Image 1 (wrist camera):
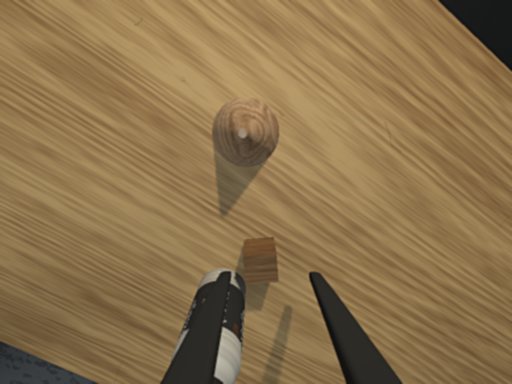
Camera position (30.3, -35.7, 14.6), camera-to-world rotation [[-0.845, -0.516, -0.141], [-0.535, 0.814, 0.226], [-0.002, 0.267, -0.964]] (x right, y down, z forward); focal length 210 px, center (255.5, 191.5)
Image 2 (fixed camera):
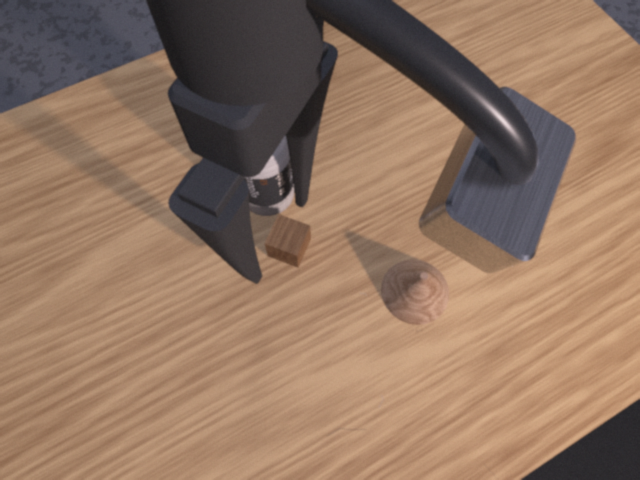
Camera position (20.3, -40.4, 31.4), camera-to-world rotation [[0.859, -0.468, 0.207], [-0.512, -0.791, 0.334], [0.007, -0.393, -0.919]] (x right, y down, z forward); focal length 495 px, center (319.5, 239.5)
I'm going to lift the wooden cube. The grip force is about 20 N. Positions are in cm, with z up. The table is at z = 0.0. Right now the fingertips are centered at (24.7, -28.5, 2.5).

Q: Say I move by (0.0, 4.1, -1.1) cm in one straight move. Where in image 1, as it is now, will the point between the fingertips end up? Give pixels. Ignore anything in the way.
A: (239, 303)

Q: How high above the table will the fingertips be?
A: 1.4 cm

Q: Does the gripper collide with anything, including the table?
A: Yes

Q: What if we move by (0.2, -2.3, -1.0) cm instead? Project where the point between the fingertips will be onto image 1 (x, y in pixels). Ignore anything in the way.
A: (285, 240)

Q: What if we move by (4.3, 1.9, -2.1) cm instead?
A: (207, 249)
